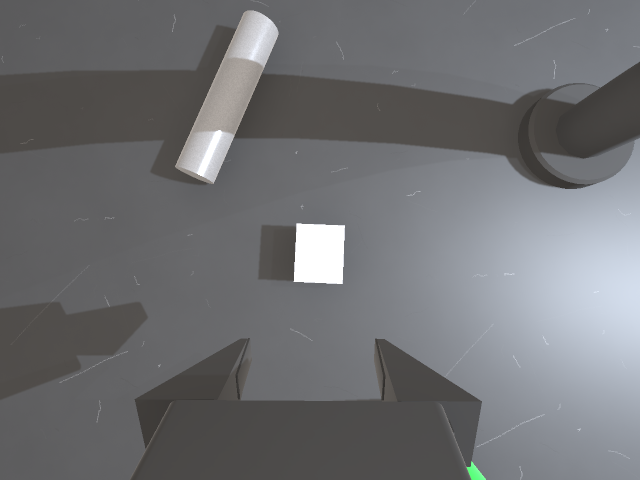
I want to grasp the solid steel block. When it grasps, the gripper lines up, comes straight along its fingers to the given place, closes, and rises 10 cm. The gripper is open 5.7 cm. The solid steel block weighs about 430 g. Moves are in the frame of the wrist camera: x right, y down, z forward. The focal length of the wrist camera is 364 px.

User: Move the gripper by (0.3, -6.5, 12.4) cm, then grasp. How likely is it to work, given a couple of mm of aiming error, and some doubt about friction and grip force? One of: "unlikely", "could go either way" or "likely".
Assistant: could go either way
